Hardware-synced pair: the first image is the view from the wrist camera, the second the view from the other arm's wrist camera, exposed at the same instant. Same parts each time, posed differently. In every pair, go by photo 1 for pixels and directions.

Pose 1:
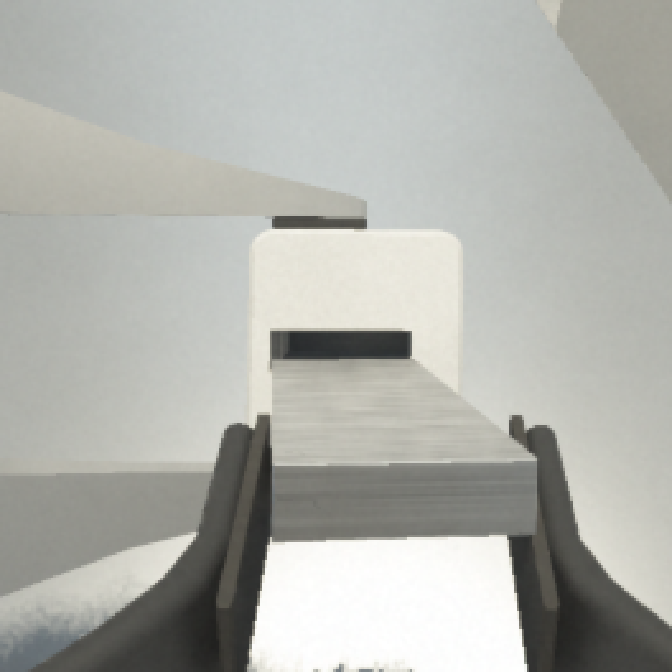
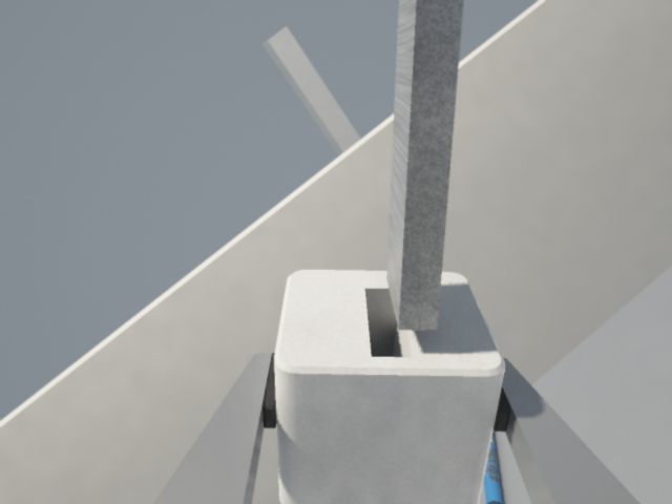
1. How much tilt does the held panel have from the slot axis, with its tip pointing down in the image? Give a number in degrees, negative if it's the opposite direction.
0
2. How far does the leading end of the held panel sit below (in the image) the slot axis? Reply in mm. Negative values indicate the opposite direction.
4.4
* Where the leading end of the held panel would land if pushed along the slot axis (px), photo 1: [344, 377]

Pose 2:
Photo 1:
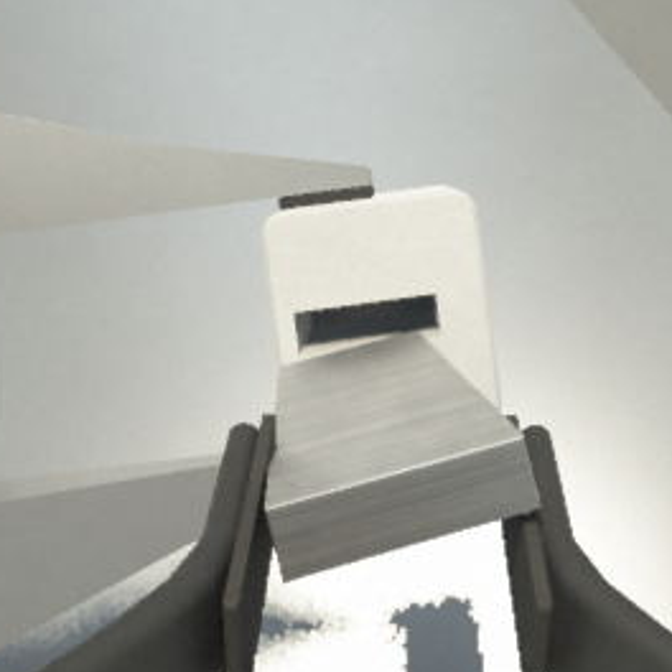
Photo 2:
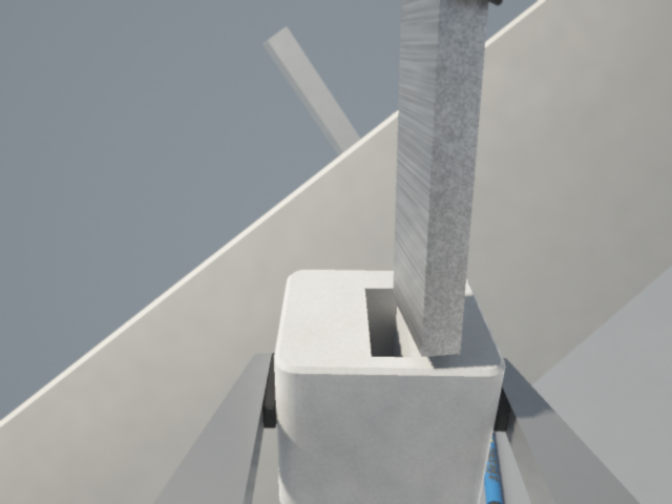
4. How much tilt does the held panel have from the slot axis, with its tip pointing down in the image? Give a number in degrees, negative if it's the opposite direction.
2
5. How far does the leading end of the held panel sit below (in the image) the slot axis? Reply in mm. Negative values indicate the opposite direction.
7.2
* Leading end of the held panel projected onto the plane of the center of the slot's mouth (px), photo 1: [353, 366]
